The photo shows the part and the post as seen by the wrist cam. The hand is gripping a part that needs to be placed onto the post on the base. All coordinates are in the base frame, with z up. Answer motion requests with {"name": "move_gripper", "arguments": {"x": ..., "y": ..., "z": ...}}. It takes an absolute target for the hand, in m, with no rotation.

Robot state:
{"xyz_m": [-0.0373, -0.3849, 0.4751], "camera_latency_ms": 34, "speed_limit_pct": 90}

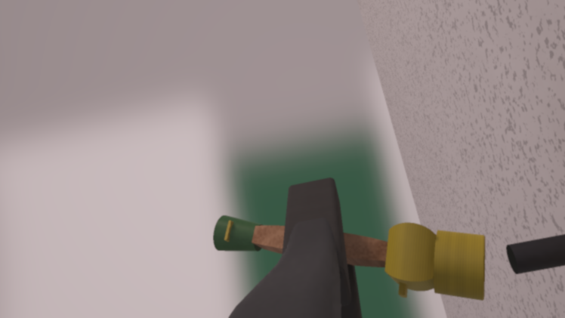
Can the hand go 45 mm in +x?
{"name": "move_gripper", "arguments": {"x": 0.0077, "y": -0.3849, "z": 0.4751}}
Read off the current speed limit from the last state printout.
90%
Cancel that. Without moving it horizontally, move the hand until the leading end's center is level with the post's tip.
{"name": "move_gripper", "arguments": {"x": -0.0373, "y": -0.3849, "z": 0.4708}}
